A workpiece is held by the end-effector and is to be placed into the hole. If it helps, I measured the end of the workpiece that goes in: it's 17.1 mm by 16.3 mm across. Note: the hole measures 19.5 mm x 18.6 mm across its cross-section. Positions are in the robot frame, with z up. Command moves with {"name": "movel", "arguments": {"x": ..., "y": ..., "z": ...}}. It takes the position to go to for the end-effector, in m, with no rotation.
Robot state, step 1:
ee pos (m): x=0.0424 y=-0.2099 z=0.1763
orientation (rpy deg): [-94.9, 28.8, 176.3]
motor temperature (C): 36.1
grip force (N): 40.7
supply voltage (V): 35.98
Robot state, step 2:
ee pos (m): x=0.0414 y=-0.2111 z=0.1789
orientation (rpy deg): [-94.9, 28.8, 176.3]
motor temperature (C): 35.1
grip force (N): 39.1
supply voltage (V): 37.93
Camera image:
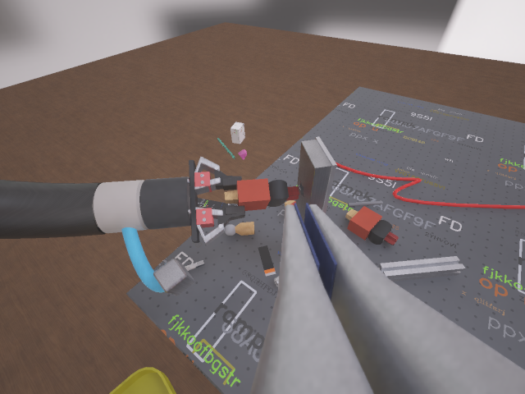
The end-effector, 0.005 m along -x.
{"name": "movel", "arguments": {"x": 0.0364, "y": -0.2111, "z": 0.1789}}
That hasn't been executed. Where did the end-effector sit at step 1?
x=0.0424 y=-0.2099 z=0.1763
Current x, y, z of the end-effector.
x=0.0414 y=-0.2111 z=0.1789
